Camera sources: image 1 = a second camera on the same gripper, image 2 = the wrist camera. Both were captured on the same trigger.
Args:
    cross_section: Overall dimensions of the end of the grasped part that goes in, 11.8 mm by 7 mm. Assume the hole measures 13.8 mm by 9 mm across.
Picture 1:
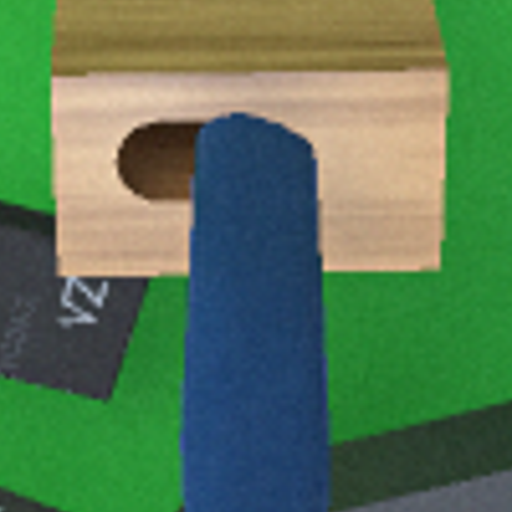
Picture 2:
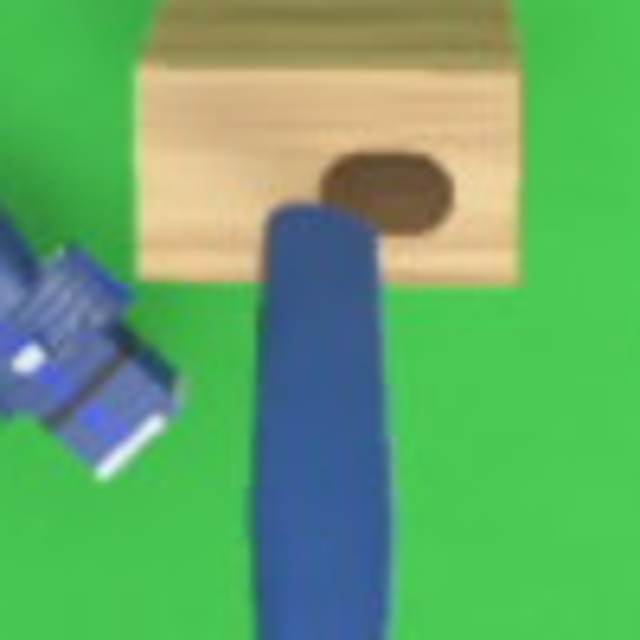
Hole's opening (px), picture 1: (187, 161)
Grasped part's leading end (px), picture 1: (255, 136)
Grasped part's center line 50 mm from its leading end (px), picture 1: (255, 408)
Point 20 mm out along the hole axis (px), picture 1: (190, 270)
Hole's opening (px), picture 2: (386, 194)
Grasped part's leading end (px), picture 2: (320, 224)
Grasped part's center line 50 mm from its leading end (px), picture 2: (320, 480)
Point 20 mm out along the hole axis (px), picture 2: (383, 269)
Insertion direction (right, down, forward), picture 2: [0.04, -0.32, 0.95]
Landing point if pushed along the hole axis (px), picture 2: (320, 221)
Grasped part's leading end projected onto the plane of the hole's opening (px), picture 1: (255, 133)

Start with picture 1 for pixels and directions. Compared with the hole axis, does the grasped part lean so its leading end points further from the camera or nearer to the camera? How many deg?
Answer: Further, 4°

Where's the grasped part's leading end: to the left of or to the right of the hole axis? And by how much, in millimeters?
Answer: Right, 7 mm

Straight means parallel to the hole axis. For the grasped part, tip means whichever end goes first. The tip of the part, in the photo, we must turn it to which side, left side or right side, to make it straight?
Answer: left

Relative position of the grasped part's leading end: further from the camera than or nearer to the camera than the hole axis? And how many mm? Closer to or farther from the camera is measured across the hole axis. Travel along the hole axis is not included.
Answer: Nearer, 3 mm

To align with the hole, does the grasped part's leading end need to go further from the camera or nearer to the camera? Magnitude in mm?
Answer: Further, 3 mm

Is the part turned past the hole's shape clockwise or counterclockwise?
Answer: clockwise

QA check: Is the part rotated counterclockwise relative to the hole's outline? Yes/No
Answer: No

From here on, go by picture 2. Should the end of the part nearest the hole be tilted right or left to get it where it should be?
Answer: right

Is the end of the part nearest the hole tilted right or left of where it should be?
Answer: left
